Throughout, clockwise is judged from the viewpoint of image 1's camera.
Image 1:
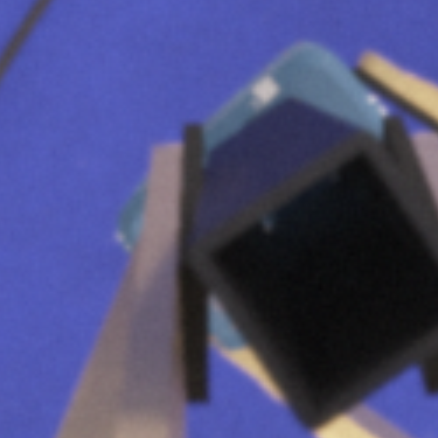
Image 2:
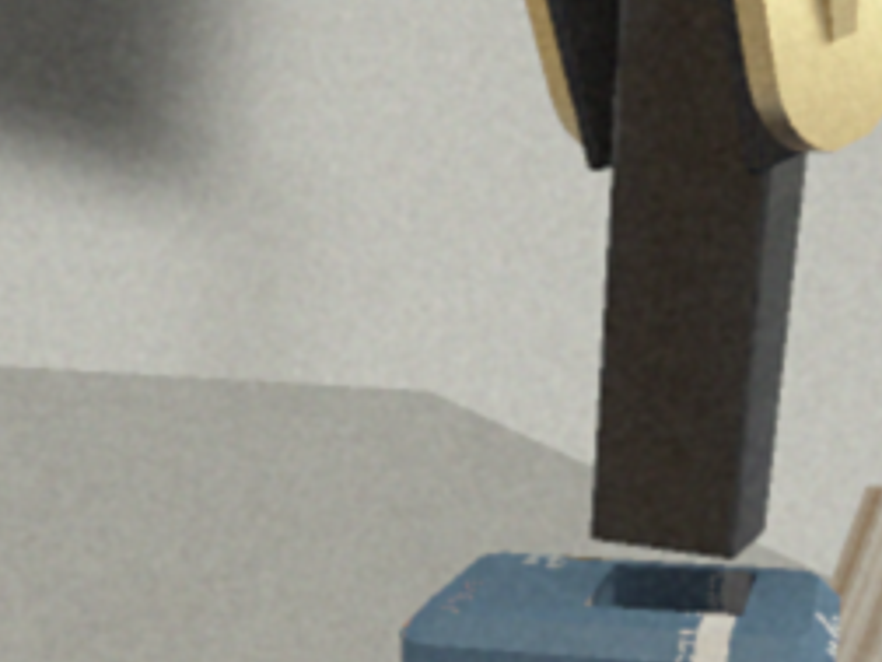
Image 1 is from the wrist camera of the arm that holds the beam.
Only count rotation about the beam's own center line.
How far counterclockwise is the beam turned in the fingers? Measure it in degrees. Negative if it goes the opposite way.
32
